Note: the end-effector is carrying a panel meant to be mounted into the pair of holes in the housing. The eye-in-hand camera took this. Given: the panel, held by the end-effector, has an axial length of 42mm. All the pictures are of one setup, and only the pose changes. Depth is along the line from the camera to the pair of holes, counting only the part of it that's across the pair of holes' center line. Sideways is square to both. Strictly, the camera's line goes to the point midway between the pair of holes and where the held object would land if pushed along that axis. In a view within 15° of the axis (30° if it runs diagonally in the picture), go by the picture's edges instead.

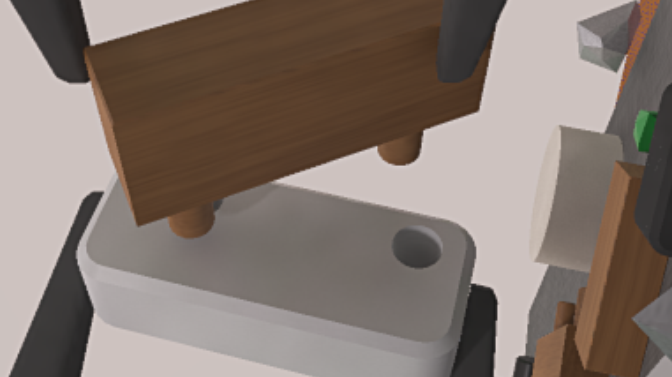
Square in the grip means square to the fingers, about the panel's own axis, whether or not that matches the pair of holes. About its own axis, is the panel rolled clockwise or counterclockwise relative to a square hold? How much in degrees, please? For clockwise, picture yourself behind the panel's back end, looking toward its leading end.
22.8° counterclockwise

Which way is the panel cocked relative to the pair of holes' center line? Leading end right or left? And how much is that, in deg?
0.0°

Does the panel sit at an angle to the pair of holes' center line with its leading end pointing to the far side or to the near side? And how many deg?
0.0°
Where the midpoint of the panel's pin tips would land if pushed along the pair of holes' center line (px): (298, 191)

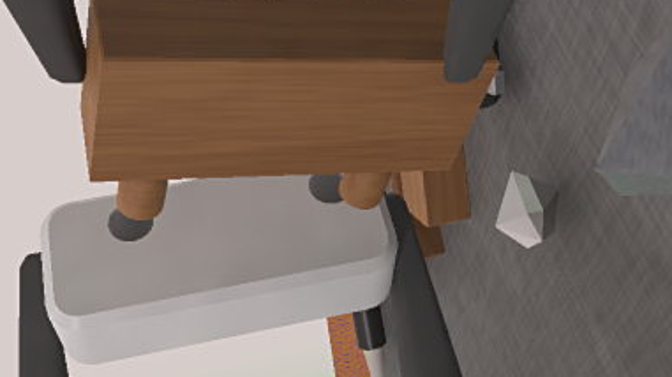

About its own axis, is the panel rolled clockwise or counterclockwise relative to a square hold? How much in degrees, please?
14.1° counterclockwise

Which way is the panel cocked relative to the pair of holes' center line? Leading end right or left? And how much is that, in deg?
13.1° left

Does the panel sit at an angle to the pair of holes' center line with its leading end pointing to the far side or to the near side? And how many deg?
9.1° to the near side
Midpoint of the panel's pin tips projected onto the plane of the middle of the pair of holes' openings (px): (257, 250)

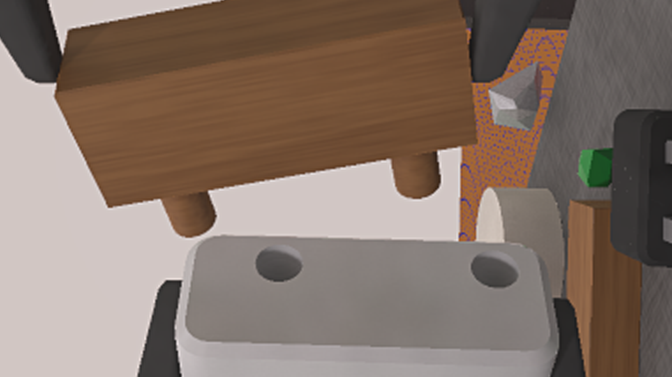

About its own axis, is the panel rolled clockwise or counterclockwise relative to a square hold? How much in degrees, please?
3.1° counterclockwise

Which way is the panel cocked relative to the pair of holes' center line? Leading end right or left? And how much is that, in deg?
10.9° right
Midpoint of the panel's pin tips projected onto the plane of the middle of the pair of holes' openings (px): (305, 258)

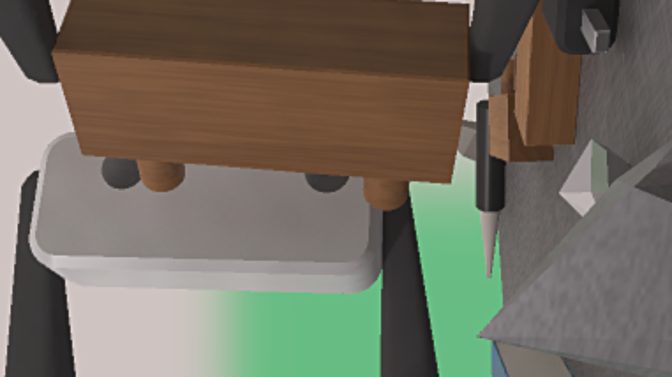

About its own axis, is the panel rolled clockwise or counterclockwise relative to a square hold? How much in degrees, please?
5.9° clockwise

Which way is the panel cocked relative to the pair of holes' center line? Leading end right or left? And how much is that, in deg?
12.9° left

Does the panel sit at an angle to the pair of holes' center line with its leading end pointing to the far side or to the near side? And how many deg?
13.7° to the near side
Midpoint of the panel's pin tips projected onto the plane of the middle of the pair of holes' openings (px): (281, 203)

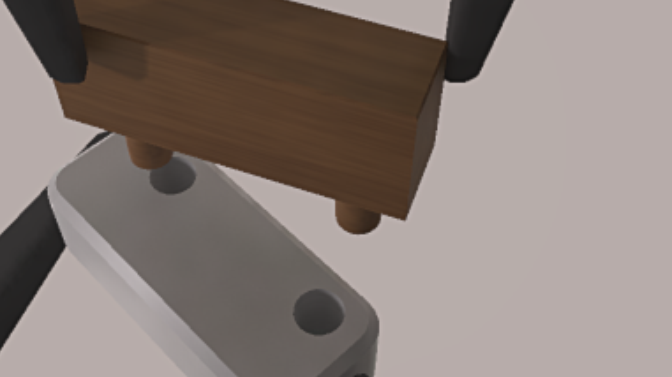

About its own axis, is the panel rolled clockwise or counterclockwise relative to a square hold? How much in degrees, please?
20.9° clockwise

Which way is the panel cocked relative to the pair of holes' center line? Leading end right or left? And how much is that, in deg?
0.1° right

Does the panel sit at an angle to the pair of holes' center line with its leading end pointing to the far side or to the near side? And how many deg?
0.2° to the near side
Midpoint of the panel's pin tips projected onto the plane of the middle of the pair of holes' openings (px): (254, 206)

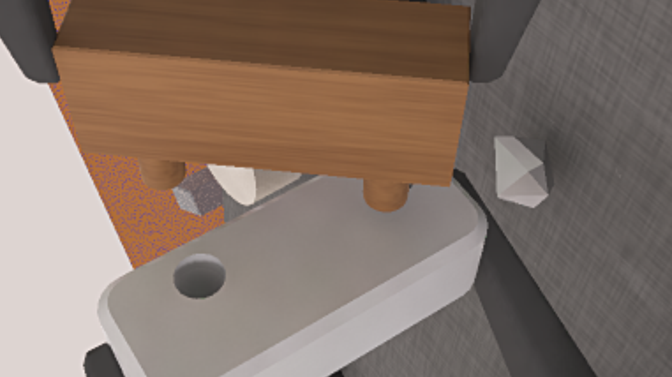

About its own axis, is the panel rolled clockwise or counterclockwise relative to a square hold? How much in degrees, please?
7.0° clockwise

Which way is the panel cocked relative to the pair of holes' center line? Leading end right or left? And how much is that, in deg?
0.5° right

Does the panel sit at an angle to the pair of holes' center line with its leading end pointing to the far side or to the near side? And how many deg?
0.3° to the far side
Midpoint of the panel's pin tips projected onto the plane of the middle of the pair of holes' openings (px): (274, 191)
